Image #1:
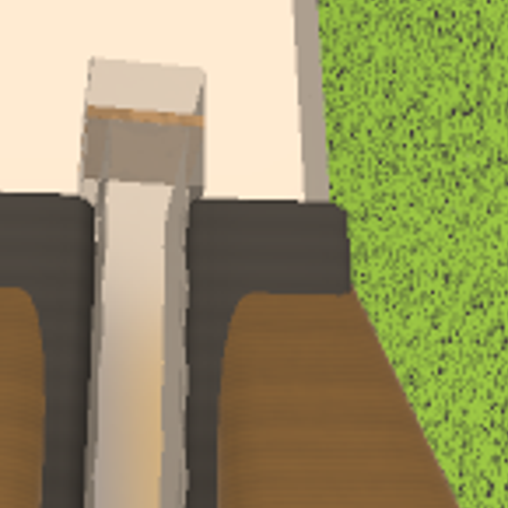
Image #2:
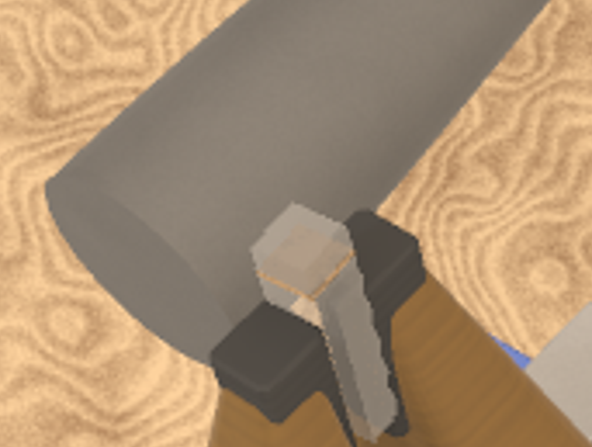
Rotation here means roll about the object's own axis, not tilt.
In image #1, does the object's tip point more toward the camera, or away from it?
away
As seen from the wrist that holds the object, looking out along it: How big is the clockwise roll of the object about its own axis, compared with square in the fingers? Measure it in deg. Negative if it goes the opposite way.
5
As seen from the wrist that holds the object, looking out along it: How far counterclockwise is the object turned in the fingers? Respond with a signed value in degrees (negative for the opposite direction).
-5
